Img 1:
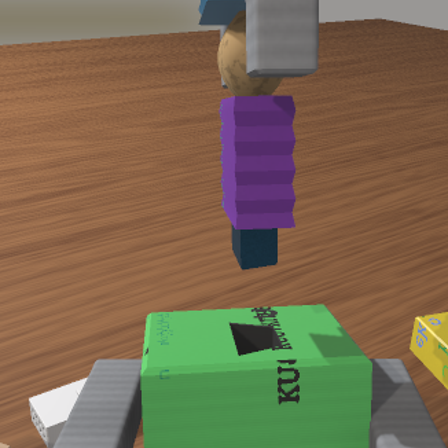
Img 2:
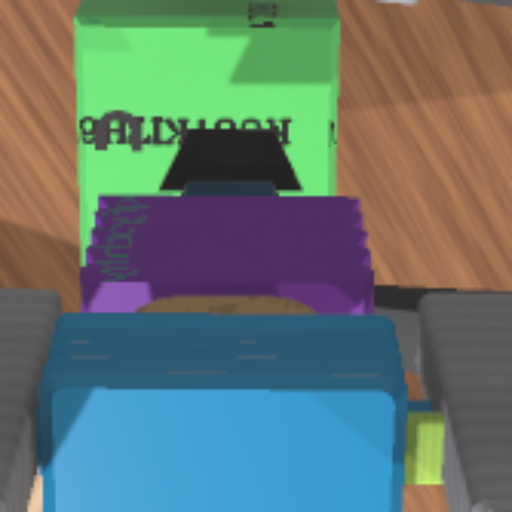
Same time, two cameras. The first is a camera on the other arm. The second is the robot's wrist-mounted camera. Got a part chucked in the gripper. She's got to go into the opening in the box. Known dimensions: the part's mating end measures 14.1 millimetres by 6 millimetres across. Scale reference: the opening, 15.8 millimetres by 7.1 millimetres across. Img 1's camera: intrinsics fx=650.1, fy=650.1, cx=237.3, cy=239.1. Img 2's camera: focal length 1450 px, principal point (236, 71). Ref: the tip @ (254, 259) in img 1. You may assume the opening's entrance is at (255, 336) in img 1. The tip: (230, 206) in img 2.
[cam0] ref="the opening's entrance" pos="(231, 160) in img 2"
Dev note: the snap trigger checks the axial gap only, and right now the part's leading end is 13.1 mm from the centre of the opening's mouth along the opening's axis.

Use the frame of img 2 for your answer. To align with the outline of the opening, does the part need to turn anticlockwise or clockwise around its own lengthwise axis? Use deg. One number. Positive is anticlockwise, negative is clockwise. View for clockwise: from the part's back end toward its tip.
0
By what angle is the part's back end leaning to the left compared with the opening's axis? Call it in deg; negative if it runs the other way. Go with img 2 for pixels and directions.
0
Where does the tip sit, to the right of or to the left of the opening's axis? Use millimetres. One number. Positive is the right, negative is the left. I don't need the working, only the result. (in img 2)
0.0
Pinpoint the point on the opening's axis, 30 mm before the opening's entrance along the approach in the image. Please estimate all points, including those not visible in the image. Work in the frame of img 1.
(253, 154)
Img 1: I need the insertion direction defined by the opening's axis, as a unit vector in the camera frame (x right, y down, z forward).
[0.02, 0.98, 0.19]
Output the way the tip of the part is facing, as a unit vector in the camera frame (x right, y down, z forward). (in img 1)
[0.02, 0.98, 0.19]
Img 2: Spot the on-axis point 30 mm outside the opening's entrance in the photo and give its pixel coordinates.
(228, 280)
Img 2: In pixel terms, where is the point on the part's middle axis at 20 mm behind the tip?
(227, 295)
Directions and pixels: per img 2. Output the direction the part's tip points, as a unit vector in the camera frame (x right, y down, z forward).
[0.01, -0.31, 0.95]
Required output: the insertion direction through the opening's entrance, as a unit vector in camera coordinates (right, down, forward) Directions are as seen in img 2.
[0.01, -0.31, 0.95]
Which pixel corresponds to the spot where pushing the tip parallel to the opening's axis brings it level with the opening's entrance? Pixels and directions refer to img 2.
(231, 160)
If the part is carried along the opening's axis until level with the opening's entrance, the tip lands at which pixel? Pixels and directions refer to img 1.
(255, 336)
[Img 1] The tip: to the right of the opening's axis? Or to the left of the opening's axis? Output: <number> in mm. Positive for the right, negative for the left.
0.0
